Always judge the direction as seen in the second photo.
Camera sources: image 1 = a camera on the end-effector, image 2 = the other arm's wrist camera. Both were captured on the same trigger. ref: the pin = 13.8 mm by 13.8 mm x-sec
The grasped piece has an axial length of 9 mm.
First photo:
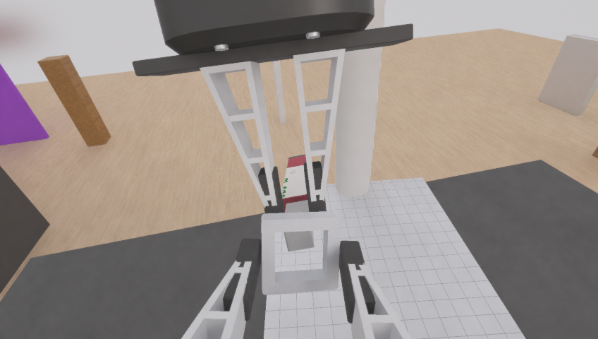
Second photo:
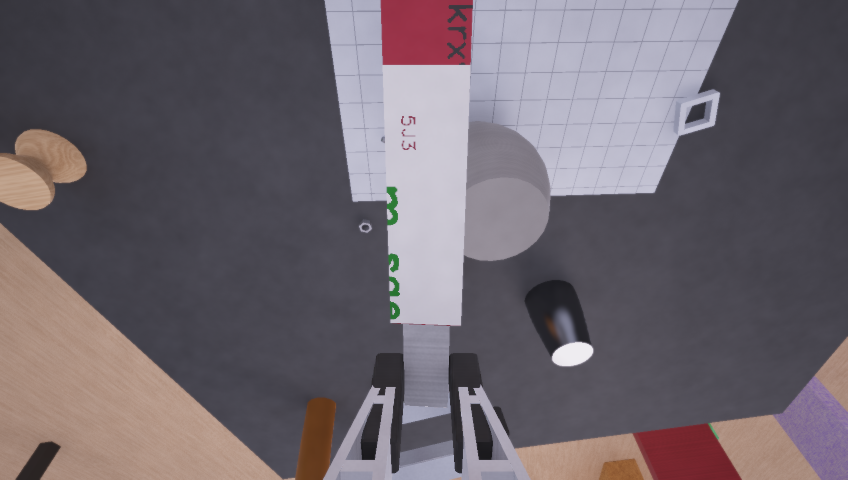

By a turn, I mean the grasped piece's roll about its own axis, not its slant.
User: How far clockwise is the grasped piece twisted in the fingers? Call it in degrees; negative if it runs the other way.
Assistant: 0
